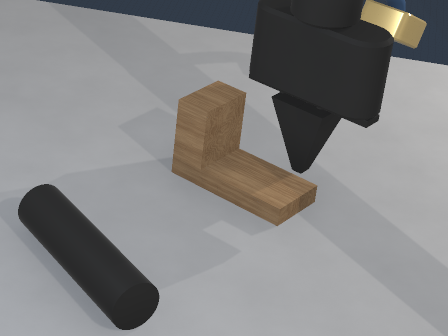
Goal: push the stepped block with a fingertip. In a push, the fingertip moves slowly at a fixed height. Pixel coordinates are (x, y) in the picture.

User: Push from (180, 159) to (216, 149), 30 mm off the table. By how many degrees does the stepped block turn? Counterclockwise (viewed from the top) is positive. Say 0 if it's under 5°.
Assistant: 0

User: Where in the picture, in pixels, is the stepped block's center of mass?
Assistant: (227, 152)
